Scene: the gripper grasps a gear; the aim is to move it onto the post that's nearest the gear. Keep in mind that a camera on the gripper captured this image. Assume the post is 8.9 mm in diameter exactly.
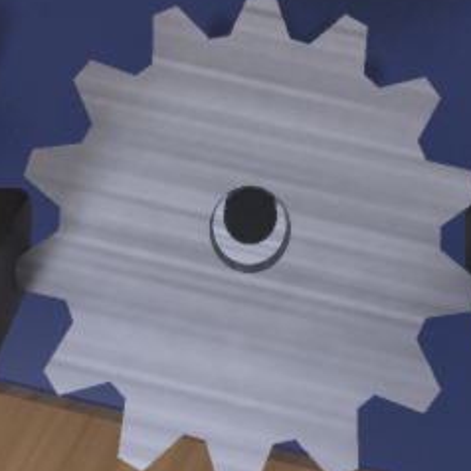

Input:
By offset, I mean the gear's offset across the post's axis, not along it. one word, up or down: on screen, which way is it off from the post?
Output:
up
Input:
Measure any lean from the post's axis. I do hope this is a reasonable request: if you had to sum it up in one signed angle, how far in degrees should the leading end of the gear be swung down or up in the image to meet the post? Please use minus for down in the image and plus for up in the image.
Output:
+3°
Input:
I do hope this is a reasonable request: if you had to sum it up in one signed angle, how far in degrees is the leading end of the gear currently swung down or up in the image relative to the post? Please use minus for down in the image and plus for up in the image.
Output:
-3°
